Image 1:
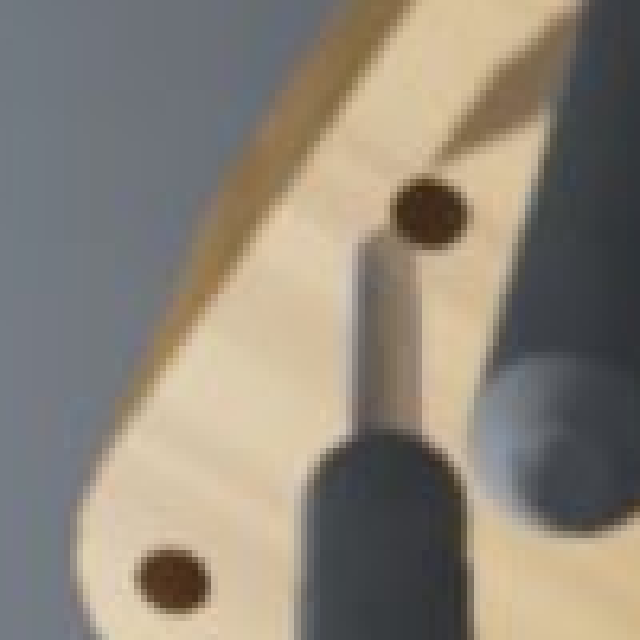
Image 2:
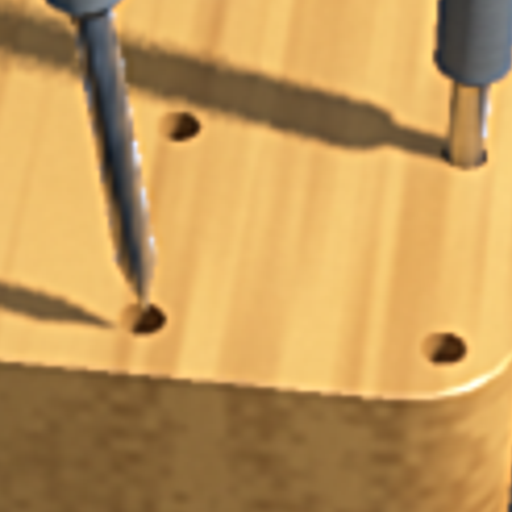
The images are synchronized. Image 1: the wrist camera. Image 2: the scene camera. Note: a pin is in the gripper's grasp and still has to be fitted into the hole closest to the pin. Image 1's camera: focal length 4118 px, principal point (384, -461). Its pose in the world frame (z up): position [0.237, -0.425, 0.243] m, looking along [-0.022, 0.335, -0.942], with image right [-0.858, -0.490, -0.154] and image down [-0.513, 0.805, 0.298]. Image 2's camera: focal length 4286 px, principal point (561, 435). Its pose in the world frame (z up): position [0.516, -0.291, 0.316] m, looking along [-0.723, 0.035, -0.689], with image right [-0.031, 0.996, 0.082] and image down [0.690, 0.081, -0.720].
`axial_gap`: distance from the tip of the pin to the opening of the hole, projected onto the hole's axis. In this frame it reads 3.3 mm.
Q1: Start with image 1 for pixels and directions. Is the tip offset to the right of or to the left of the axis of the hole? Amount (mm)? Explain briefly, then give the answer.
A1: Tip at (384, 228), hole at (429, 214)
Gap along the axis ≈ 3.3 mm
Pushed straight in, it lands at (393, 201)
Its miss has a component of 38.2 px left
Scale that way ≈ 17.76 px/mm
Offset = 38.2 / 17.76 = 2.2 mm
Answer: left, 2.2 mm

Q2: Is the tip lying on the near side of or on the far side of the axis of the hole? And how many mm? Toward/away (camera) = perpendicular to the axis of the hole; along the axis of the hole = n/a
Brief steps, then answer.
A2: Image 1: tip at (384, 228), hole at (429, 214)
Image 2: tip at (144, 308), hole at (141, 318)
Let g be the gap along the axis, d the offset away from image 1's camera, and s the offset to the right in image 1
s ≈ -2.2 mm
In image 1 it looks 1.5 mm out along the axis: 0.47 g + 0.88 d + 0.01 s = 1.5
In image 2 it looks 1.0 mm out along the axis: 0.74 g + 0.1 d + 0.67 s = 1.0
Solving: g = 3.4 mm, d = -0.1 mm
Answer: near side, 0.1 mm

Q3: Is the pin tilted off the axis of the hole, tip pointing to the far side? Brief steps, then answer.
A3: Tip at (384, 228)
30 mm back along its center line: (384, 453)
If it were straight, that would be at (289, 508)
The difference has a component of 77.2 px to the near side
At about 17.9 px/mm, that's 77.2 / 17.9 = 4.3 mm
Its tail end leans asin(4.3 / 30) = 8° that way, so its tip points to the far side
Answer: yes

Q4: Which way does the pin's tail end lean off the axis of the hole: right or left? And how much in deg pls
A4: right, 7 degrees
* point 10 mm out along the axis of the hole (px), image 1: (403, 297)
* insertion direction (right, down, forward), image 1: [0.15, -0.30, 0.94]
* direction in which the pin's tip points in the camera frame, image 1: [0.00, -0.20, 0.98]
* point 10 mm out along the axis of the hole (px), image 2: (143, 241)
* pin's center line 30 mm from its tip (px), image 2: (97, 46)
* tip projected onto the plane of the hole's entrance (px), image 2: (144, 333)
